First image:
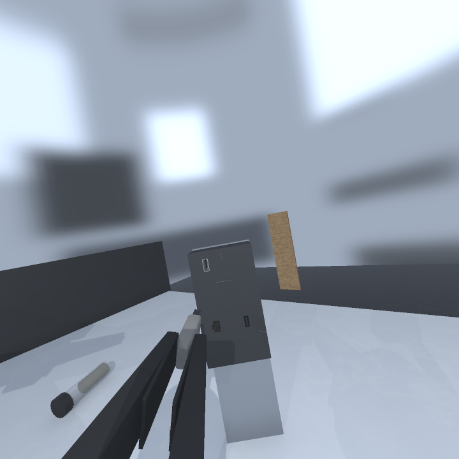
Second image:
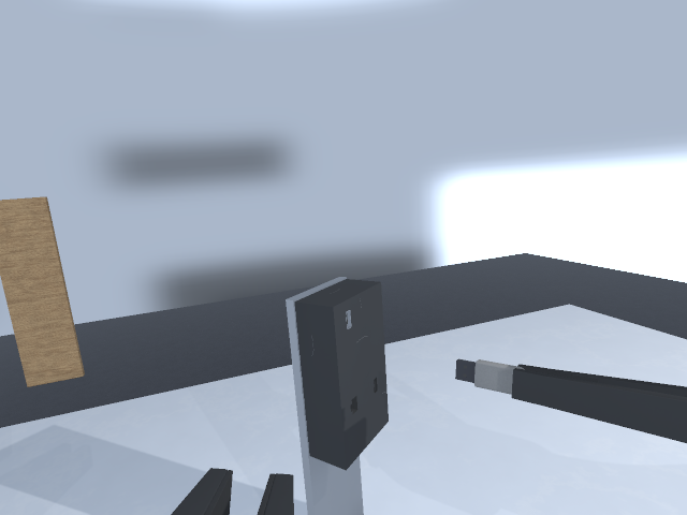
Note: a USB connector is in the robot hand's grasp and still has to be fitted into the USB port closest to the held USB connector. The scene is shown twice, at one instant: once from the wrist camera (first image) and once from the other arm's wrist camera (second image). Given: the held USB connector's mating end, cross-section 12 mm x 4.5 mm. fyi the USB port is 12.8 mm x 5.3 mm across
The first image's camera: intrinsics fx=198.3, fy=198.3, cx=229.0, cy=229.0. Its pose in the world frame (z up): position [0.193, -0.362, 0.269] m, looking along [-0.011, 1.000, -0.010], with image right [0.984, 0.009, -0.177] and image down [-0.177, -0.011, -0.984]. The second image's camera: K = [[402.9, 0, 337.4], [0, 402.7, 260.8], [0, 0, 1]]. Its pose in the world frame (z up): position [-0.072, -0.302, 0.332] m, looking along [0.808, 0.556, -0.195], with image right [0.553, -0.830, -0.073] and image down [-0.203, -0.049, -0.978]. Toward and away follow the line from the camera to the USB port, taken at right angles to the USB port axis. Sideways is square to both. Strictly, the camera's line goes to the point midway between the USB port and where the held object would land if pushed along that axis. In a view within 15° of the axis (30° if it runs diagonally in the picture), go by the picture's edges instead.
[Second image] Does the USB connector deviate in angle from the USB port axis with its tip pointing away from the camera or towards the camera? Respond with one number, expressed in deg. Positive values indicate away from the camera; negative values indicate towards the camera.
0

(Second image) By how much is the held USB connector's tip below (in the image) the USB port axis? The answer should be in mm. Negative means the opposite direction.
19.6

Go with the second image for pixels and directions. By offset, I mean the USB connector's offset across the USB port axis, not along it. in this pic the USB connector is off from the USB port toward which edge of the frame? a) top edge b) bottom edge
b

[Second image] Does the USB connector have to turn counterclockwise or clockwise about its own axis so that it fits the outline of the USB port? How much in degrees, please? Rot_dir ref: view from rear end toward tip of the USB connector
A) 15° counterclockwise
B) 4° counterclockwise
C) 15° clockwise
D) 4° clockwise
A

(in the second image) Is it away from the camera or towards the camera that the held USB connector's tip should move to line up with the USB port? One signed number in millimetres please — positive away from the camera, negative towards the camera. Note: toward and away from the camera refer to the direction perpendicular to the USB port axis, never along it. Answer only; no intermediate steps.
-9.6

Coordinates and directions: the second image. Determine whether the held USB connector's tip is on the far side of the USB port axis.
yes
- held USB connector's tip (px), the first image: [197, 318]
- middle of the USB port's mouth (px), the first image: [205, 265]
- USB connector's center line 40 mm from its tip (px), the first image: [183, 355]
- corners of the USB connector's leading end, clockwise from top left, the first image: [194, 309], [201, 309], [199, 326], [193, 326]
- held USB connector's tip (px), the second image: [456, 368]
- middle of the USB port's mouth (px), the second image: [348, 319]
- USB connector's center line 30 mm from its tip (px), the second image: [507, 379]
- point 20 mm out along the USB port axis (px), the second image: [372, 323]
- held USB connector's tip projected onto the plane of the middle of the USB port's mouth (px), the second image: [350, 347]
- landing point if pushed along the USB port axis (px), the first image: [209, 284]
